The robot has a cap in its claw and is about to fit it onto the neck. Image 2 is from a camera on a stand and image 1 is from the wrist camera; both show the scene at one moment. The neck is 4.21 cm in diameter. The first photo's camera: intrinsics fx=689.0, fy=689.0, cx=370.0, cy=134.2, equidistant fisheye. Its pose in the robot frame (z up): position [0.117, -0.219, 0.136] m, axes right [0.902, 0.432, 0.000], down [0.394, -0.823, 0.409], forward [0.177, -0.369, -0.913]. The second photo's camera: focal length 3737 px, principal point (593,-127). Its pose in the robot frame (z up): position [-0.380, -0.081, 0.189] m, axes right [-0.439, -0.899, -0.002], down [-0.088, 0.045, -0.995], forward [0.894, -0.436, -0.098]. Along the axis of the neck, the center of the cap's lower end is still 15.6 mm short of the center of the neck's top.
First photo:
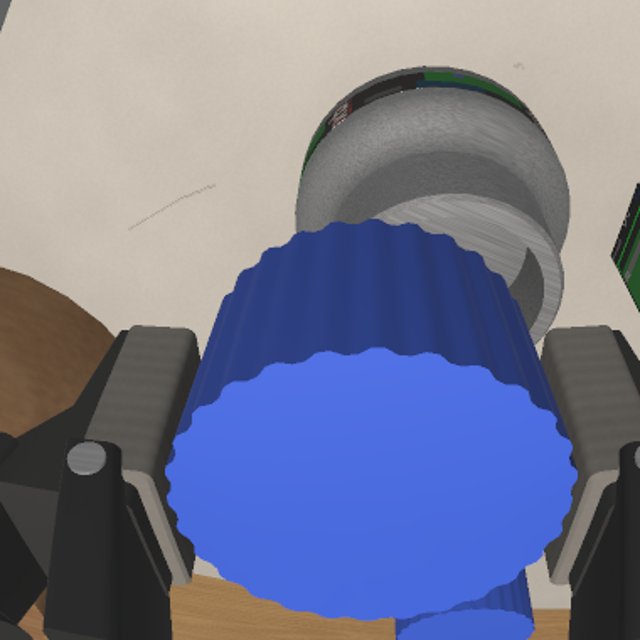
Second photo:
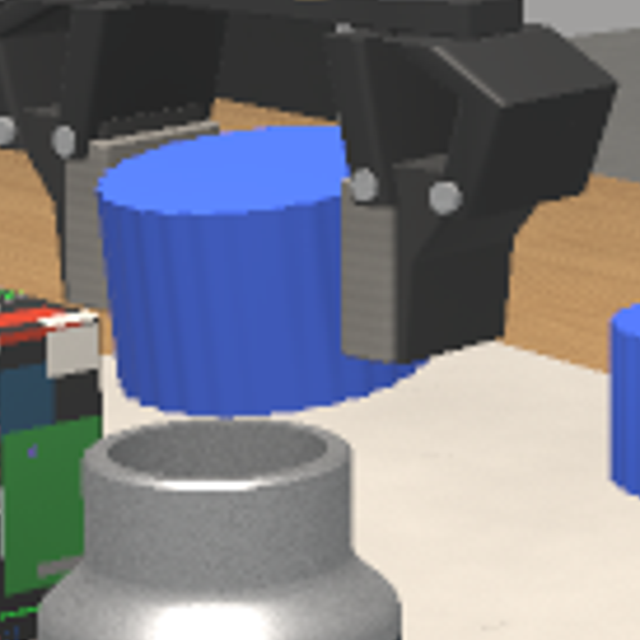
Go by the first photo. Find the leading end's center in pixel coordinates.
(369,362)

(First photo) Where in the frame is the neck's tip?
(446,302)

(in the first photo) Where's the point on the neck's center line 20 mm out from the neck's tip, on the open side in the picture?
(458,383)

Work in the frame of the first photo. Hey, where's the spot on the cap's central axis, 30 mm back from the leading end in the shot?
(371,505)

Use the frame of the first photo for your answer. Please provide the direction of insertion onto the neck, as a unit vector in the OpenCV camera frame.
[0.00, -0.41, 0.91]

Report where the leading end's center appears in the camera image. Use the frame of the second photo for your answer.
(276,363)

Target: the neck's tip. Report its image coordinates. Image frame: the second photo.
(217,448)

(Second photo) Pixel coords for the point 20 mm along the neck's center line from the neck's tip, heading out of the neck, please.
(216,323)

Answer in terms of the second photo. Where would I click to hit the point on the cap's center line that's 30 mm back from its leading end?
(256,175)

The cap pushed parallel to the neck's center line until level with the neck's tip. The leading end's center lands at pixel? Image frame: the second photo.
(277,462)

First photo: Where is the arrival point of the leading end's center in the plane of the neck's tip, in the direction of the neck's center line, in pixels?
(369,300)

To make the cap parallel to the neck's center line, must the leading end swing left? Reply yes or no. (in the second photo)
yes

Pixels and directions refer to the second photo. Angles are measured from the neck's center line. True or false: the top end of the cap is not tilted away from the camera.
True

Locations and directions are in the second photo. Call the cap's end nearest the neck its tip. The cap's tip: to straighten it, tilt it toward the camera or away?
Toward, by 5°.

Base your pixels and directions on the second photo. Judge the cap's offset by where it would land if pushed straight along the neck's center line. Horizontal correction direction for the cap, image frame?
left

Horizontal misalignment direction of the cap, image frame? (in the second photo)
right

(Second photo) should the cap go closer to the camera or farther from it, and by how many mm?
farther from the camera, 9 mm

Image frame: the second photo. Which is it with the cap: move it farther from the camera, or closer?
Move it farther from the camera, 9 mm.

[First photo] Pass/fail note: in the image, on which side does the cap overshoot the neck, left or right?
Left

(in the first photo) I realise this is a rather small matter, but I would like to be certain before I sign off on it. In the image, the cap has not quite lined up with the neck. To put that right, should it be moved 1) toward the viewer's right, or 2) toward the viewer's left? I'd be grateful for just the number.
1

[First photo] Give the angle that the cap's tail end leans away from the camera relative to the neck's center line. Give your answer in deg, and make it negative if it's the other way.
-7
